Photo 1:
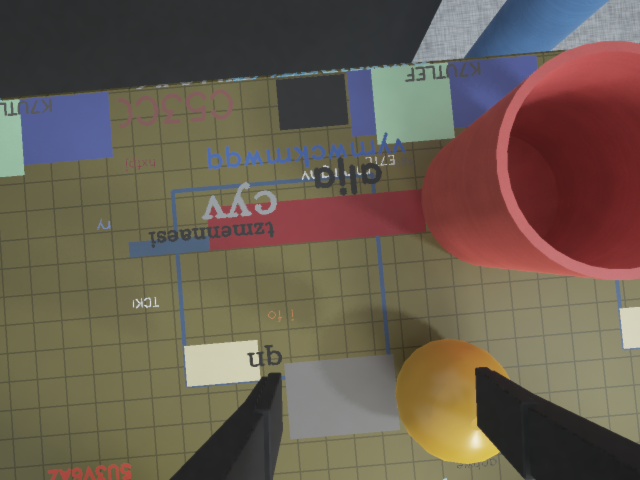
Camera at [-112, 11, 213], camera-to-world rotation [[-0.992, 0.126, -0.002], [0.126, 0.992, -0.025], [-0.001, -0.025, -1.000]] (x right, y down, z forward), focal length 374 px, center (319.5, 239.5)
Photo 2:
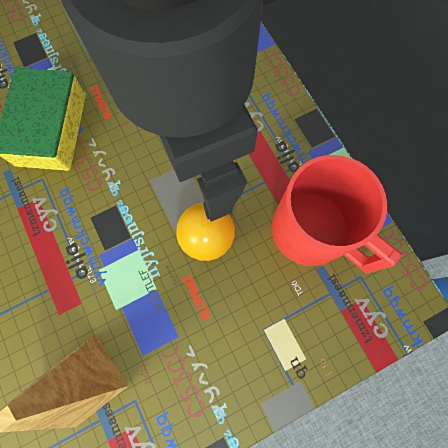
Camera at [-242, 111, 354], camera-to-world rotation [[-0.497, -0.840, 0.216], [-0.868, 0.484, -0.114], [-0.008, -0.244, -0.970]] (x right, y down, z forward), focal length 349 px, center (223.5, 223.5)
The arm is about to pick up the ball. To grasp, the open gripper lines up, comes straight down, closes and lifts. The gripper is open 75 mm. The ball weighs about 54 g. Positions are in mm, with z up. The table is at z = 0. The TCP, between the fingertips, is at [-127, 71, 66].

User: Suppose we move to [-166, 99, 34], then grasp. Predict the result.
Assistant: It's held firmly, and lifts cleanly.

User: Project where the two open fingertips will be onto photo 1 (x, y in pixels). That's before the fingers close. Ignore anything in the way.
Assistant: [379, 421] and [537, 417]
